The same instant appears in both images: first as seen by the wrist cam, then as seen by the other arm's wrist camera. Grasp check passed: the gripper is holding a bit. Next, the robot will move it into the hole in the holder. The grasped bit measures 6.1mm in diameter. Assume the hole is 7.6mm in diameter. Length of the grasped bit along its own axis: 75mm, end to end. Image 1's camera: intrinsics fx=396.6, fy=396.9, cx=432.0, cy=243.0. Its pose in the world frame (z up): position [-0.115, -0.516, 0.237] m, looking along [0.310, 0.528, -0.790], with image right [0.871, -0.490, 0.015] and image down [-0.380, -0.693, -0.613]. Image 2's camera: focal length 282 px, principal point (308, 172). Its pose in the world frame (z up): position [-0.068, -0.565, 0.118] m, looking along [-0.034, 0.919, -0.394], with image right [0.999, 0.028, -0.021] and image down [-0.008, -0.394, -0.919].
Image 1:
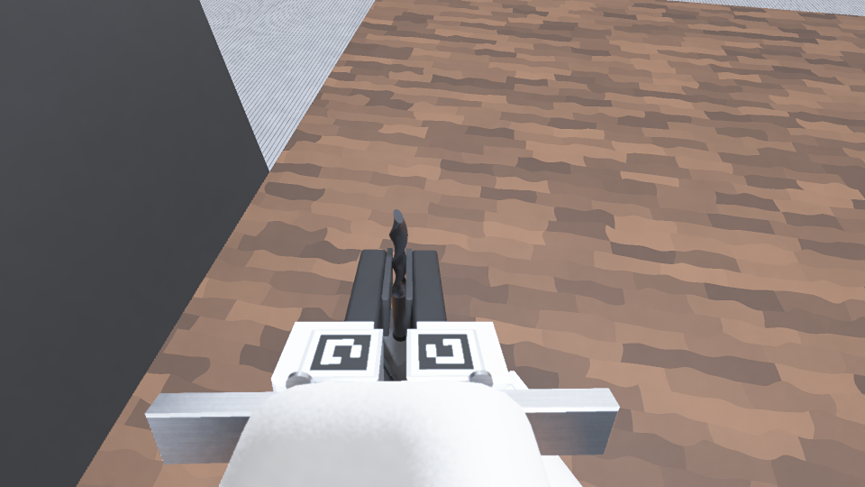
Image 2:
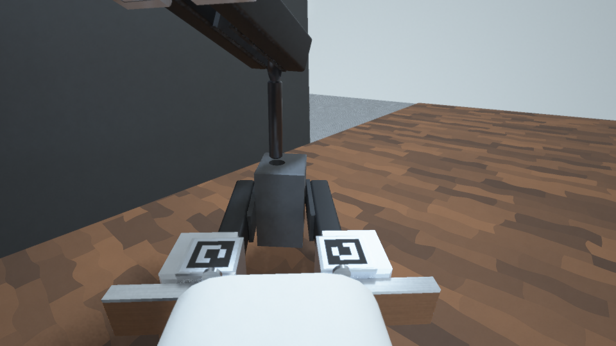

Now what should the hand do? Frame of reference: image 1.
It's lined up and straight, so slide it straight in.

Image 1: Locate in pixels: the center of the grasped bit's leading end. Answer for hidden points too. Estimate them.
(400, 331)

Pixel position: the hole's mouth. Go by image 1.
(400, 333)

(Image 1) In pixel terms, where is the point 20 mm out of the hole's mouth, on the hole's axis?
(400, 311)

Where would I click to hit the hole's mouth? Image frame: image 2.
(277, 162)

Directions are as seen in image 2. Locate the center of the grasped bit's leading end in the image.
(275, 157)

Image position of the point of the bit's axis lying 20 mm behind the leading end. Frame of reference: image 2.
(275, 113)

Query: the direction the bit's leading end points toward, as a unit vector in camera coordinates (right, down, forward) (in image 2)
[-0.03, 0.92, 0.39]

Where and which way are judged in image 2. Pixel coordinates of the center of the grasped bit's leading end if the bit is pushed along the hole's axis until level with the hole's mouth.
(276, 162)

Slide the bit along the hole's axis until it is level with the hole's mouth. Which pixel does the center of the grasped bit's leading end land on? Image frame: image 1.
(400, 334)
